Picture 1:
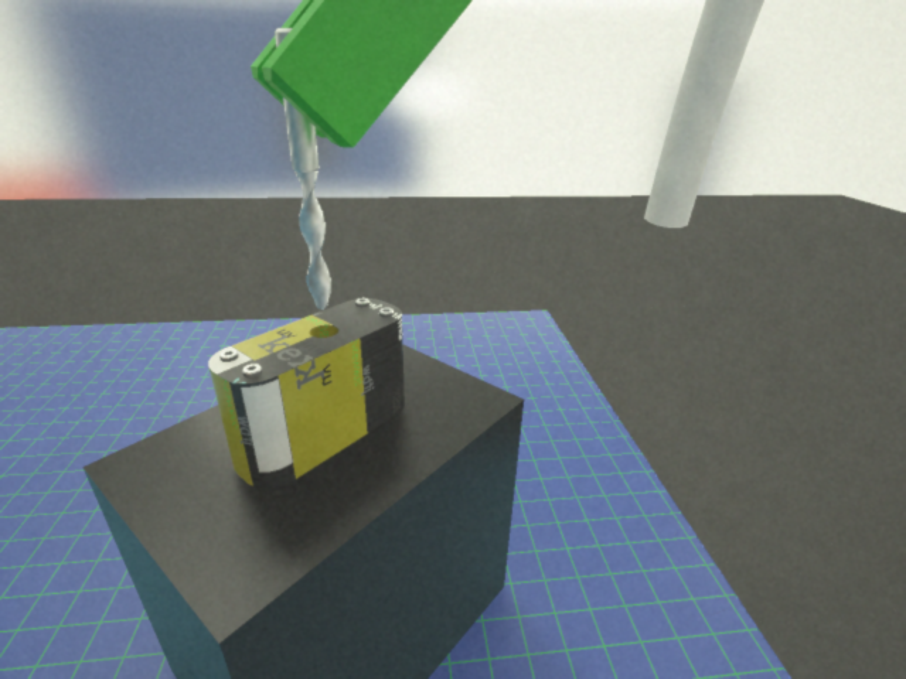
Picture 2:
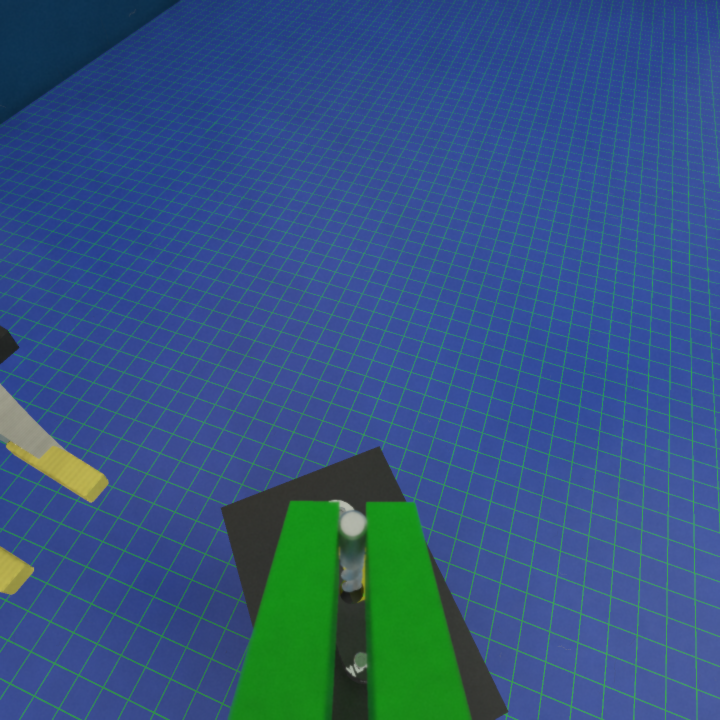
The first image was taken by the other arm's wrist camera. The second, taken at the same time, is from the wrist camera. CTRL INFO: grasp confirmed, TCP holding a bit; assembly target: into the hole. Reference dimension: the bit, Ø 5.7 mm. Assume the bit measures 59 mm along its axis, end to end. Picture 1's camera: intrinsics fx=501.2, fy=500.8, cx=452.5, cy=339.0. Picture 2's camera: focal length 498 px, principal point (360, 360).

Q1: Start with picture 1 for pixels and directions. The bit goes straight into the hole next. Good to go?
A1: Yes. It's lined up and straight, so guide it straight in.

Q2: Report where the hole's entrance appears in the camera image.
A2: (324, 331)

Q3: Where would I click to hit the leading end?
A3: (321, 305)

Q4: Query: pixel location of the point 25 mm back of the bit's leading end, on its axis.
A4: (309, 205)

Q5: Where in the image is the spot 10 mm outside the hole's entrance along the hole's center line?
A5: (320, 295)

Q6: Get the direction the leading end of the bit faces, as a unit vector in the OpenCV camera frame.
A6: [-0.02, 0.88, 0.48]

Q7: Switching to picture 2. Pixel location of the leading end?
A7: (351, 585)

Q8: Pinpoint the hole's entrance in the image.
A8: (351, 590)

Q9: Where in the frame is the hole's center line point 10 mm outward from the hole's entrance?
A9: (351, 583)

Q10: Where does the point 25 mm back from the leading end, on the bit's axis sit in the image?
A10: (352, 565)

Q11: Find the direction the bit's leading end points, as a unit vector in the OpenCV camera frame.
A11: [-0.02, 0.57, 0.82]

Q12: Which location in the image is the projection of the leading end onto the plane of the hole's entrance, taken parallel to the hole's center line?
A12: (351, 590)

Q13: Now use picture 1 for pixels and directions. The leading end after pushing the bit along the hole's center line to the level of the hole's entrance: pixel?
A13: (324, 331)

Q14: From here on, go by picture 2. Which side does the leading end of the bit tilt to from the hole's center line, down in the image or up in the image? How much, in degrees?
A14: 0.0°
